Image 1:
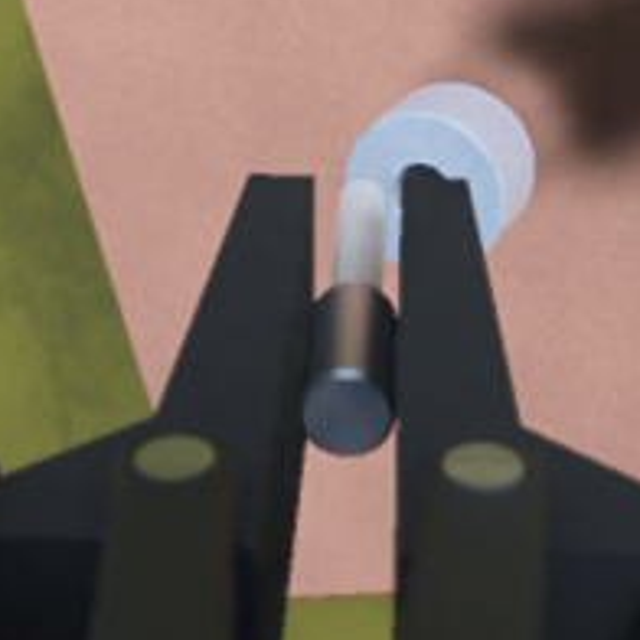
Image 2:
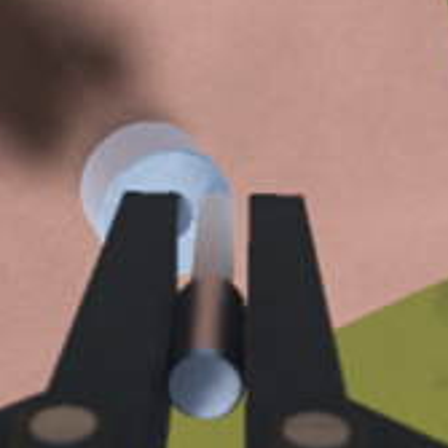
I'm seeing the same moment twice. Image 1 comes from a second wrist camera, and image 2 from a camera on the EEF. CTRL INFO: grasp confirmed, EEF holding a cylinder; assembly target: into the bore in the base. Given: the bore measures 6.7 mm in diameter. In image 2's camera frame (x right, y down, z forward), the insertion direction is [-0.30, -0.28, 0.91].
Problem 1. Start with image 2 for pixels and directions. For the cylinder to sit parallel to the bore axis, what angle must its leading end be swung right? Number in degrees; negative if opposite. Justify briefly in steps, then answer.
Leading end at (217,210)
30 mm back along its center line: (209,318)
If it were straight, that would be at (305,317)
The difference has a component of 91.5 px left
At about 9.1 px/mm, that's 91.5 / 9.1 = 10.1 mm
Its tail end leans asin(10.1 / 30) = 20° that way, so its leading end points right
Answer: -20

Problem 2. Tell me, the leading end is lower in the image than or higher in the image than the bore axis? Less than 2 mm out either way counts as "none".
none

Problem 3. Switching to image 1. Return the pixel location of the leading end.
(362,201)

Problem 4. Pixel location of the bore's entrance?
(422,194)

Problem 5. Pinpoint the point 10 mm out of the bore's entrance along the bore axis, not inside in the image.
(388,229)

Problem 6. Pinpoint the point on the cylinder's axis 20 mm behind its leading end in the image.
(356,283)

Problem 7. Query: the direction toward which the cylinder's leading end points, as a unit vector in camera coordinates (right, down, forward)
[0.03, -0.27, 0.96]

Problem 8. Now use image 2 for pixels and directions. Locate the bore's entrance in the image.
(168,216)

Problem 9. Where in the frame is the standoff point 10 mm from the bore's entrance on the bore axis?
(191,248)

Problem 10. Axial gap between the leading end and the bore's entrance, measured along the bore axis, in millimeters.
1.9 mm

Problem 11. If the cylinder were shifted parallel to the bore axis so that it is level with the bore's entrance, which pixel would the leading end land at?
(212,204)

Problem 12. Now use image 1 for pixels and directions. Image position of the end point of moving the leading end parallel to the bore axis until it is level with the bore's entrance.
(369,195)
